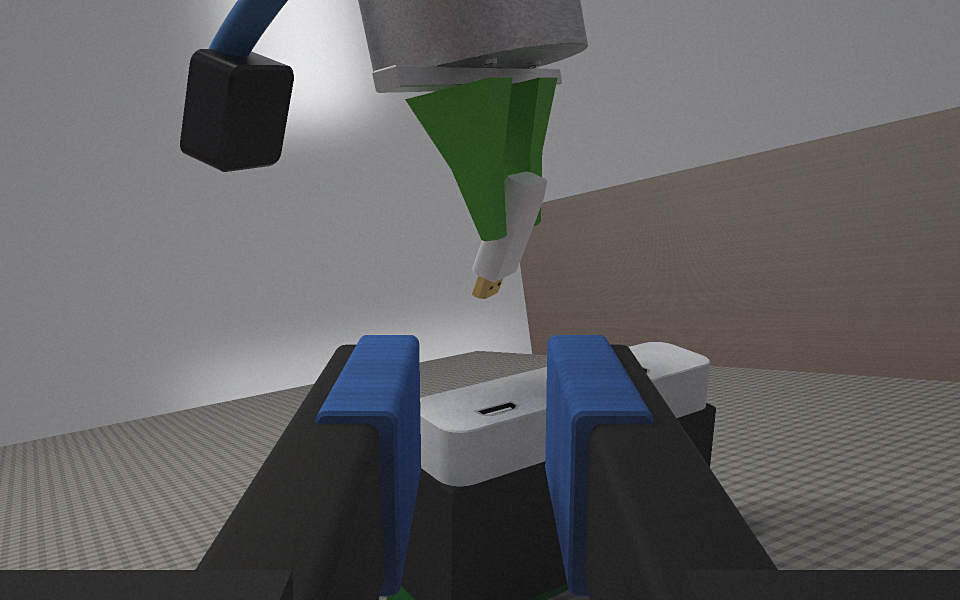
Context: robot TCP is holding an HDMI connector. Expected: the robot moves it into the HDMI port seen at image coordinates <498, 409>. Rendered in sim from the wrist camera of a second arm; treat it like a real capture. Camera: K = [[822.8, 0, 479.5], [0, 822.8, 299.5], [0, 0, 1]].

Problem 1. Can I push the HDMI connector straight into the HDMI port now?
Not yet. Swing the HDMI connector's back end 17 degrees to the left and 9 degrees away from the viewer, pivoting on its tip. Twist it 27 degrees clockwise, as seen from its back end. Shift the HDMI connector 5.5 mm to the right and 13.8 mm toward the viewer. Then slide it straight in.
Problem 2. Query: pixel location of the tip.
(486, 293)
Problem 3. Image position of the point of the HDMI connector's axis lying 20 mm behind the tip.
(504, 243)
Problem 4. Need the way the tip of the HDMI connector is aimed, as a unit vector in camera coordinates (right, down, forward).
[-0.31, 0.86, 0.40]
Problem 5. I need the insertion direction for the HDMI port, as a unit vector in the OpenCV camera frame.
[-0.02, 0.96, 0.27]
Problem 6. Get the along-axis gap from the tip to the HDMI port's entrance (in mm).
38.1
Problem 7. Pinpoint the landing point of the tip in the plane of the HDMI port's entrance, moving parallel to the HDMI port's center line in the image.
(483, 393)
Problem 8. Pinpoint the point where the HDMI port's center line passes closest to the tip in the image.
(501, 304)
